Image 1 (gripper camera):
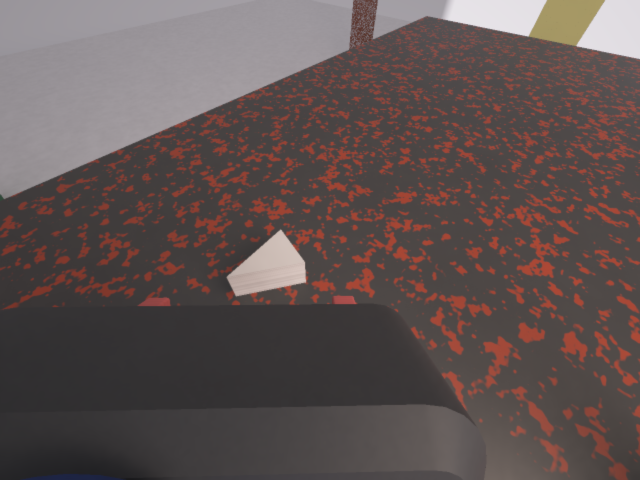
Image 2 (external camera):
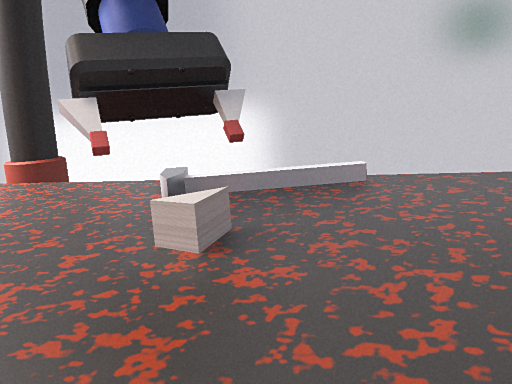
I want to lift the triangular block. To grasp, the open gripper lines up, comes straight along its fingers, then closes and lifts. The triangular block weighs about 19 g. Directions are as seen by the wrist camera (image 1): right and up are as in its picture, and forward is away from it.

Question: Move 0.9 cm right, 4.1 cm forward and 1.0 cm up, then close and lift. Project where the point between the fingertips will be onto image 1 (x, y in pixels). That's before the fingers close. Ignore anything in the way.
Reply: (282, 273)

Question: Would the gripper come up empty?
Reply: Yes

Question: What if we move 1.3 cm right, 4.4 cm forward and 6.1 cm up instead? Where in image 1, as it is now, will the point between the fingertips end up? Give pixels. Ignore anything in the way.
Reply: (289, 193)

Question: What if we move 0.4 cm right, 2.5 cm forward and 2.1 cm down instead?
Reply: (269, 329)

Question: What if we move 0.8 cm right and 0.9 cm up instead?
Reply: (269, 286)

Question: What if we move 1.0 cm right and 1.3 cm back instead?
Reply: (268, 311)

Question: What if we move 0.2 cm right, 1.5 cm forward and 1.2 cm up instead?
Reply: (263, 275)

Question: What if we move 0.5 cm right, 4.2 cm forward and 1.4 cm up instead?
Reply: (275, 266)
